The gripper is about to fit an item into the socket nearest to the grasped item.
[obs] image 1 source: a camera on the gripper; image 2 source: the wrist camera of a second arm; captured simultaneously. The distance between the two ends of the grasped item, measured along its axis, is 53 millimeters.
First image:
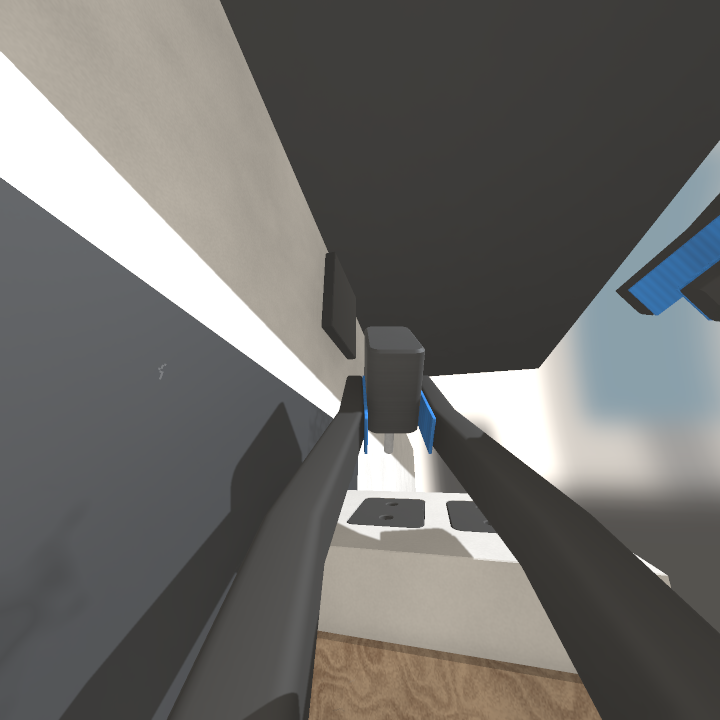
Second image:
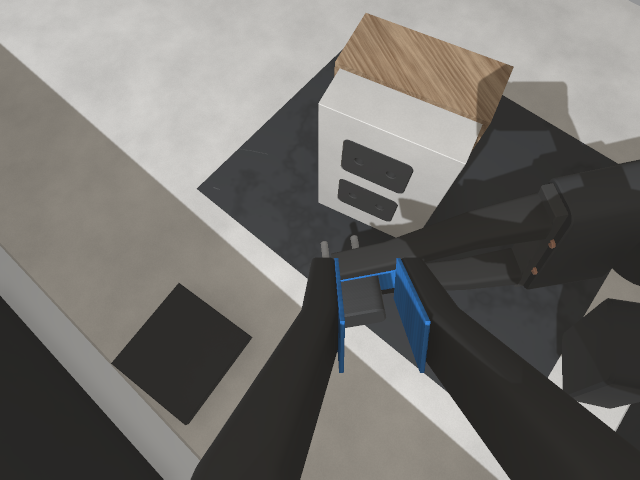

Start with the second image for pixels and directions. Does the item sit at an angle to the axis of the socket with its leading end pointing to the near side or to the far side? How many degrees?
15° to the far side
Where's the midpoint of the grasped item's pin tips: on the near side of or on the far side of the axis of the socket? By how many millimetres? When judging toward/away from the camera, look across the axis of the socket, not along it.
0.7 mm to the far side
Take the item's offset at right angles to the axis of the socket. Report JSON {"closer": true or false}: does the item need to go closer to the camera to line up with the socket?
{"closer": true}
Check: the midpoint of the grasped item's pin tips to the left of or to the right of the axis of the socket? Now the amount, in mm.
4.4 mm left
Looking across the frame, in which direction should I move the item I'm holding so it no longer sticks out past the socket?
To the right.
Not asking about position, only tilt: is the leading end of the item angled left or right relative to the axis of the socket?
Left
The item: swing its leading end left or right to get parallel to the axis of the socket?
Right
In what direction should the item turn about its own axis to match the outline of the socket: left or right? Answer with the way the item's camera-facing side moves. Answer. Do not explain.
Right
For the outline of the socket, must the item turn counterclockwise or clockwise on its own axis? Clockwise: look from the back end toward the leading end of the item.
Clockwise
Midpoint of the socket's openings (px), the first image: (389, 510)
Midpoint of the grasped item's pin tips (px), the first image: (386, 438)
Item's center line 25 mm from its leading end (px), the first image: (388, 394)
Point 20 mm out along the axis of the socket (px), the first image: (386, 464)
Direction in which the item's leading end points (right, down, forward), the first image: [0.00, 0.93, 0.36]
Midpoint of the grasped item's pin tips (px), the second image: (338, 239)
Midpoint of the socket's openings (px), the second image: (365, 201)
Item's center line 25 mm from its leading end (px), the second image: (344, 275)
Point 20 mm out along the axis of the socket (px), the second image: (353, 227)
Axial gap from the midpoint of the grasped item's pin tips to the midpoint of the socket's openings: 31.4 mm
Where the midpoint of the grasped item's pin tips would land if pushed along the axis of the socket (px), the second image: (359, 198)
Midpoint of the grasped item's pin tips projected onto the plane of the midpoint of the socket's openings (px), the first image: (390, 507)
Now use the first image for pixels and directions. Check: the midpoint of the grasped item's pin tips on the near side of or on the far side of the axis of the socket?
Far side
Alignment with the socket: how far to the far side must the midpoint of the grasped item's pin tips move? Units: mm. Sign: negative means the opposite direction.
-4.5
